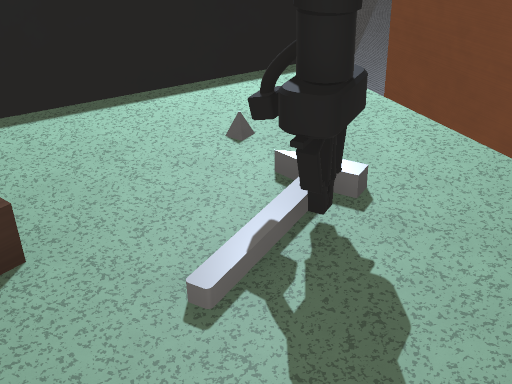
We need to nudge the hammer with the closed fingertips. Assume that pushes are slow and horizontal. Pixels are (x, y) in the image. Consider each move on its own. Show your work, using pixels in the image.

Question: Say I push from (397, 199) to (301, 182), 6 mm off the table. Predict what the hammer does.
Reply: Center of mass: (319, 178)
Looking along the push, its line passes 1 mm left of the center of mass.
That leaves almost no lever to turn it.
Answer: It slides along with almost no turn.

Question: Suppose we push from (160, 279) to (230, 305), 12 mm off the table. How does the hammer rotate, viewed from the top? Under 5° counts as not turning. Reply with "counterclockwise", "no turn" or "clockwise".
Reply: Center of mass: (319, 178)
Looking along the push, its line passes 225 mm right of the center of mass.
Pushing on the right turns it counterclockwise.
Answer: counterclockwise
